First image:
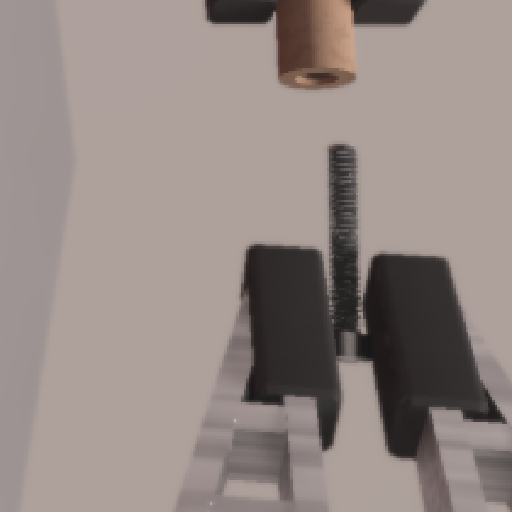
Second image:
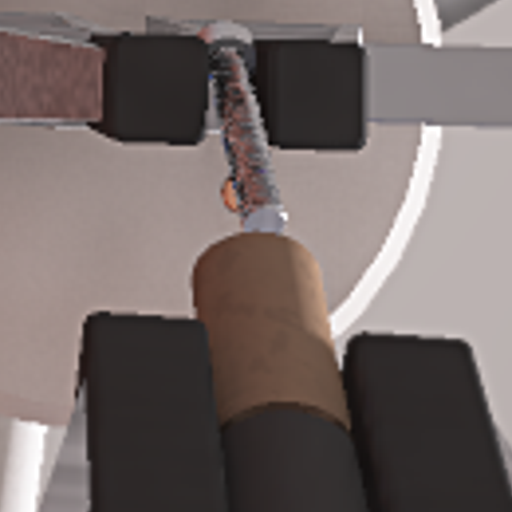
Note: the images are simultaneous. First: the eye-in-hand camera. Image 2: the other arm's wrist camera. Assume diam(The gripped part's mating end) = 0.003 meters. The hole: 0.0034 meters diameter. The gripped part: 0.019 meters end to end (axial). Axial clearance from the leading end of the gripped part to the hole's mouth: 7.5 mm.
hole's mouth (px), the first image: (316, 79)
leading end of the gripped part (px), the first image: (342, 147)
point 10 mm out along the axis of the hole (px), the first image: (322, 178)
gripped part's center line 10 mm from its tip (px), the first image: (344, 253)
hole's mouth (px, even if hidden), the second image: (255, 279)
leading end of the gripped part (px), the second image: (264, 224)
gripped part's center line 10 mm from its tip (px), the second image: (241, 125)
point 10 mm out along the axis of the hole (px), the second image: (239, 170)
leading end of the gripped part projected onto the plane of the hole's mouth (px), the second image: (278, 308)
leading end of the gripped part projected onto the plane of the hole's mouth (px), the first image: (337, 72)
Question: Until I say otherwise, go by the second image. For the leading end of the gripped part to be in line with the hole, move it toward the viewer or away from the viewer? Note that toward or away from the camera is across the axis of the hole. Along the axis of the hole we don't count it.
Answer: toward
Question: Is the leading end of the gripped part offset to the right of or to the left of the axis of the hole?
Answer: right
